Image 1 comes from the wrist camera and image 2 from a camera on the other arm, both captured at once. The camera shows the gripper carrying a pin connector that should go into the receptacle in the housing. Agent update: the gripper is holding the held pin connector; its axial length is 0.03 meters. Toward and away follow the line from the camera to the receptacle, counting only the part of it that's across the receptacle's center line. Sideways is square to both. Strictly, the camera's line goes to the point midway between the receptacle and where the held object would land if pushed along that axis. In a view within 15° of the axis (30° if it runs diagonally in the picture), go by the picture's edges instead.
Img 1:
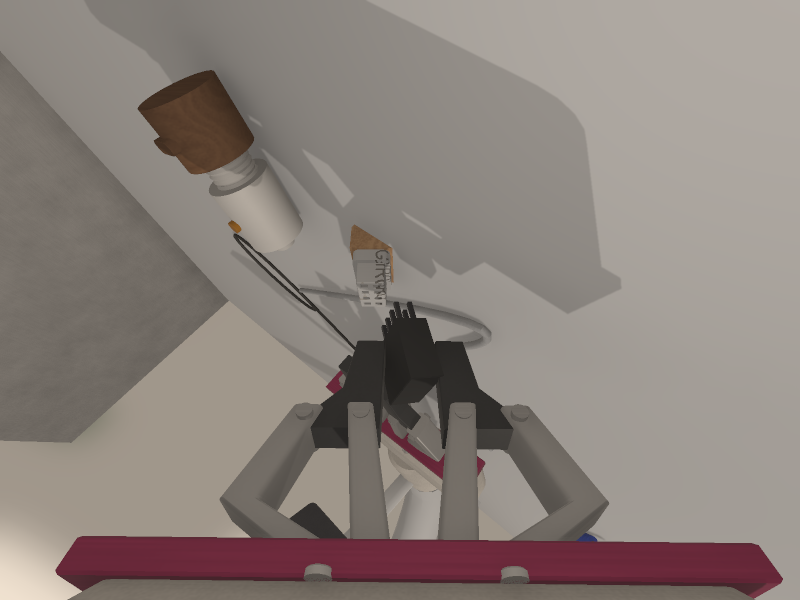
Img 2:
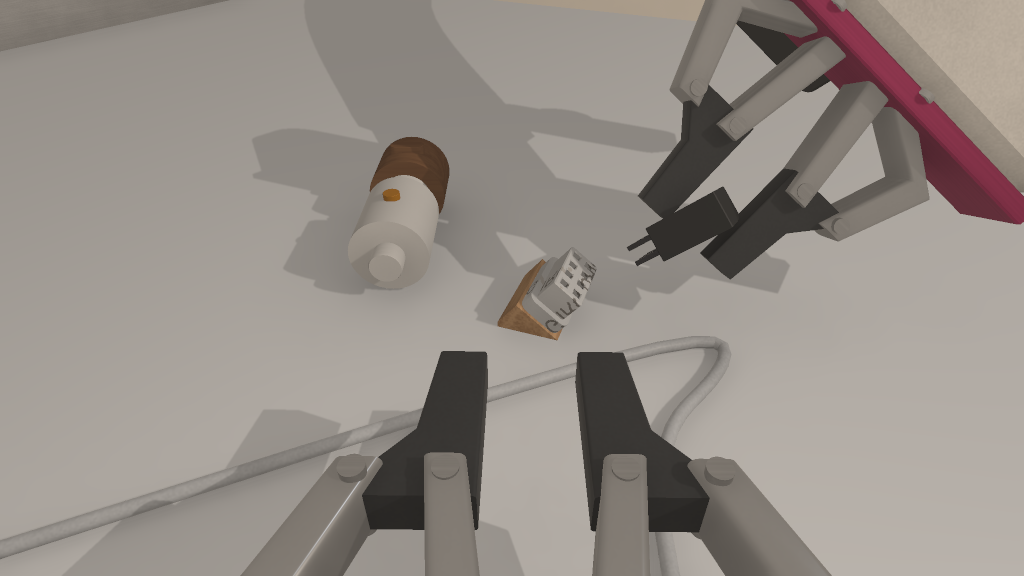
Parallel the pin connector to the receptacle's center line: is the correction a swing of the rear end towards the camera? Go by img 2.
Yes

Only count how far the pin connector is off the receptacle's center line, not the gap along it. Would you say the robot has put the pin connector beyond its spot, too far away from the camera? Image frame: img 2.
Yes

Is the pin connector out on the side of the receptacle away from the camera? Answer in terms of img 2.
Yes

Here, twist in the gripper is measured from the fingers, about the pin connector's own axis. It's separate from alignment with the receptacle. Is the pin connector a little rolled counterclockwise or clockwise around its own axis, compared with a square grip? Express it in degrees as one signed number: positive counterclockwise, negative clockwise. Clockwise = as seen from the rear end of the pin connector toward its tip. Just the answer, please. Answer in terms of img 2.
-19

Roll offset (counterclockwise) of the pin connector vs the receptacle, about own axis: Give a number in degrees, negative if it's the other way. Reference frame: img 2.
-20
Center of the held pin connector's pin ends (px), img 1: [395, 314]
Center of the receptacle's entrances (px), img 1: [371, 295]
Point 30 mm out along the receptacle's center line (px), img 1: [368, 365]
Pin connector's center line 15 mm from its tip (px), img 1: [405, 350]
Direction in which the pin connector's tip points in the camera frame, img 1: [-0.22, -0.80, 0.55]
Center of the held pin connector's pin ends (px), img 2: [638, 252]
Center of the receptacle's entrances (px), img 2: [577, 274]
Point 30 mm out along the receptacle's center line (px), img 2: [645, 217]
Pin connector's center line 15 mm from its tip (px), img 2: [681, 229]
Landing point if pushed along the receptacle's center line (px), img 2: [609, 275]
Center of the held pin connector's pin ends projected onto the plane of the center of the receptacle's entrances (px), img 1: [396, 282]
